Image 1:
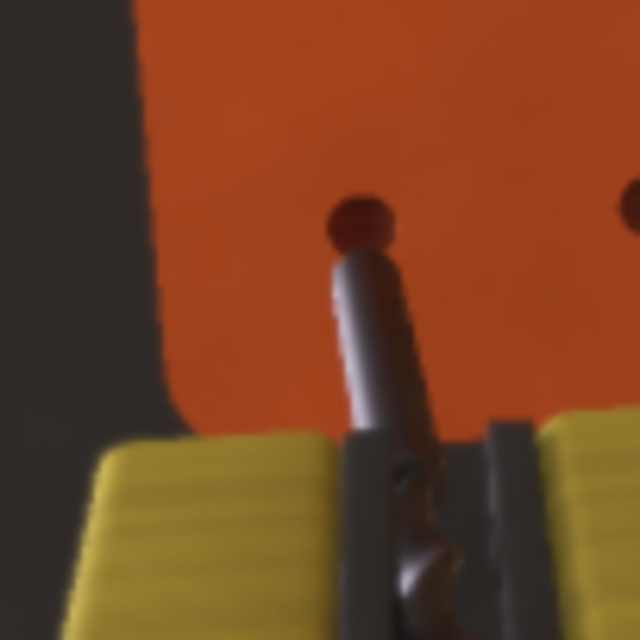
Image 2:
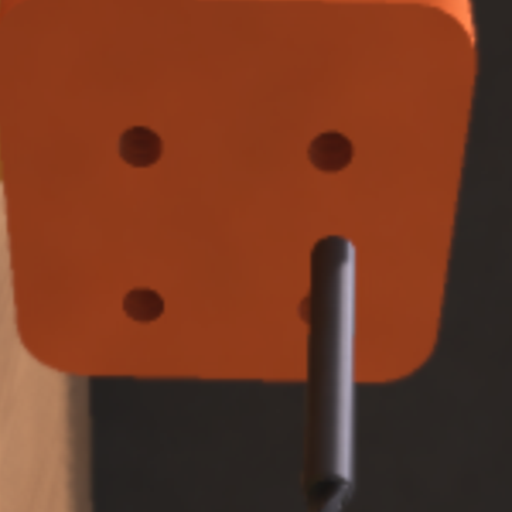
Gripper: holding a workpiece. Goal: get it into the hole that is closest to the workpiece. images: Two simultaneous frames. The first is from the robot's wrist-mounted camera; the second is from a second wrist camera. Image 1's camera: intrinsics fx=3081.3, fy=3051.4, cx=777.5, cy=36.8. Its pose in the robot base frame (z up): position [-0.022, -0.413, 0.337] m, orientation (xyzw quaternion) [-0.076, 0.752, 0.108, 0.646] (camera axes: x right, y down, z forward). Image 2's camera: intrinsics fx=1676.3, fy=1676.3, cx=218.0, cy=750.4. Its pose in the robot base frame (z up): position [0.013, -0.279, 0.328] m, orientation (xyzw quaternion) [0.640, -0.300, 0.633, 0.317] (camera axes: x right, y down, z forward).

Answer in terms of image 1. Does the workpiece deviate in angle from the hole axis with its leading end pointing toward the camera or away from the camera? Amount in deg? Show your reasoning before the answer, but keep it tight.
If it were straight, the workpiece would be seen about 19° from end-on
It's seen about 19° from end-on
Its rear end leans 19 - 19 = 0°
So: 0°

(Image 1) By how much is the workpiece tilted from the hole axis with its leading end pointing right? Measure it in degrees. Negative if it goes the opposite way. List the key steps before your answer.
Leading end at x=366, y=278
30 mm back along its center line: x=410, y=507
If it were straight, that would be at x=384, y=512
The difference has a component of 26.7 px right
At about 24.08 px/mm, that's 26.7 / 24.08 = 1.1 mm
Its rear end leans asin(1.1 / 30) = 2° that way, so its leading end points left
So: -2

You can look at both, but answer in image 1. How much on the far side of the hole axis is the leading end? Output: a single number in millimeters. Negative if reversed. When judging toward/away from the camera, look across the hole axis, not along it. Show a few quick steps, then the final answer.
Image 1: leading end at x=366, y=278, hole at x=362, y=227
Image 2: leading end at x=333, y=251, hole at x=330, y=152
Let g be the gap along the axis, d the offset away from image 1's camera, and s the offset to the right in image 1
s ≈ 0.0 mm
In image 1 it looks 2.7 mm out along the axis: 0.31 g + 0.95 d = 2.7
In image 2 it looks 7.6 mm out along the axis: 0.53 g - 0.84 d - 0.08 s = 7.6
Solving: g = 12.4 mm, d = -1.2 mm
So: -1.2

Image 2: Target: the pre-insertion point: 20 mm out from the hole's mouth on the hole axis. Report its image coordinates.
x=336, y=298

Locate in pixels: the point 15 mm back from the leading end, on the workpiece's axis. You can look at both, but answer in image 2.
x=330, y=372

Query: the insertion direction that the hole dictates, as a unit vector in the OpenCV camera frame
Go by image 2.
[0.02, -0.78, 0.62]

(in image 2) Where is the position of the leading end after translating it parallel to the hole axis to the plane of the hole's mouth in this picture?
x=329, y=165

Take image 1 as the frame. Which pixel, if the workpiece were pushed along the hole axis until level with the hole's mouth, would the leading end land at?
x=360, y=205
